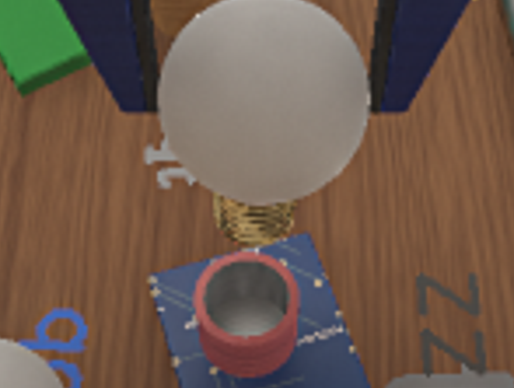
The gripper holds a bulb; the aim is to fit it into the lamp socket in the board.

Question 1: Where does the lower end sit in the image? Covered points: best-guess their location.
(253, 213)
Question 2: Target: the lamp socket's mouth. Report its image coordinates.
(246, 297)
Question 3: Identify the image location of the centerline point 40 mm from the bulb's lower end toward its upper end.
(267, 60)
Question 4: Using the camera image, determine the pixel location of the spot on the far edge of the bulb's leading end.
(252, 180)
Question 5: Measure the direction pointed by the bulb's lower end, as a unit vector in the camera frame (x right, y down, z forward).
[-0.05, 0.56, 0.83]
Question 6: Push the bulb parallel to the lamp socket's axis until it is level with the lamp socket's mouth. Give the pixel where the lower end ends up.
(254, 259)
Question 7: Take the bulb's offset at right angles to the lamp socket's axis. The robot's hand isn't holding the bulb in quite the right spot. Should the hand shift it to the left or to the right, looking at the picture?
It should shift it to the left.
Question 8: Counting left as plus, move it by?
1.6 mm
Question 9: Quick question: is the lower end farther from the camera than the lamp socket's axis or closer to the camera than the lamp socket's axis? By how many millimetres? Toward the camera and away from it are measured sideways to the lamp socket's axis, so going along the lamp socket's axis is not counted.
Farther, 7.8 mm
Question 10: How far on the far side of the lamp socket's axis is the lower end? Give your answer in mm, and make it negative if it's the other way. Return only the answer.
7.8
